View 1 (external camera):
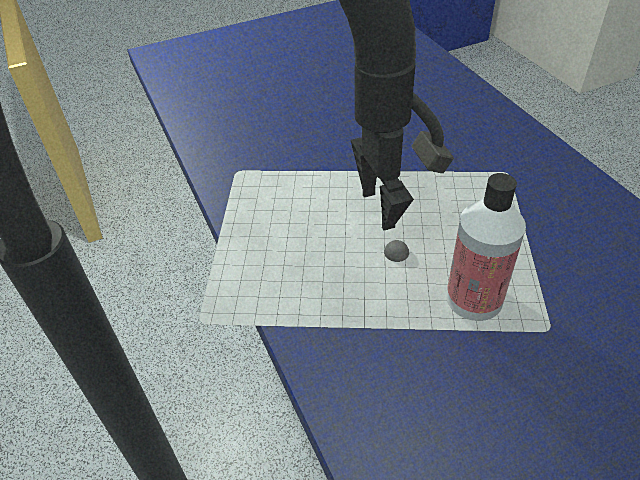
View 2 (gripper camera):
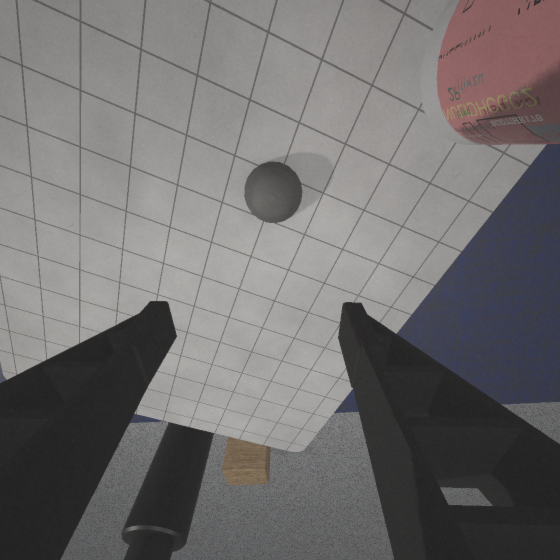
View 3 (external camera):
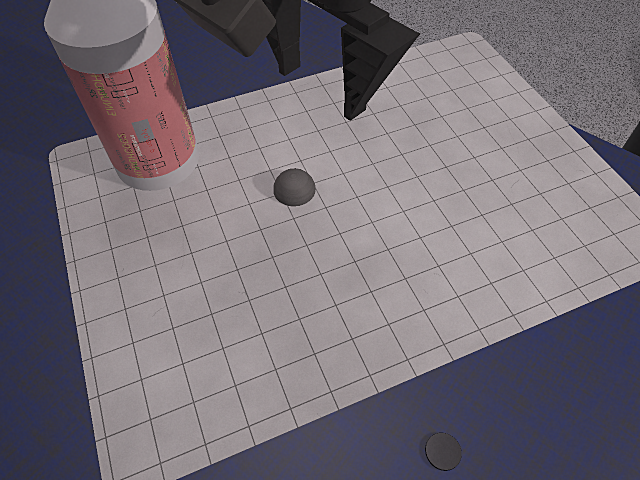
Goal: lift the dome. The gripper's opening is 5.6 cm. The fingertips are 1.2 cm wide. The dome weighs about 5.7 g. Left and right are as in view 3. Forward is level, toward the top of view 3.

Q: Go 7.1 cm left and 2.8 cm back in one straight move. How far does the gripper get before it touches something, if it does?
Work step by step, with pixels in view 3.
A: Path of the gripper's tip: [321, 90] to [210, 120]
Height above the table: 8.2 cm to 8.2 cm
After 6.1 cm, a finger hits the bottle at [151, 20].
Answer: About 6.1 cm
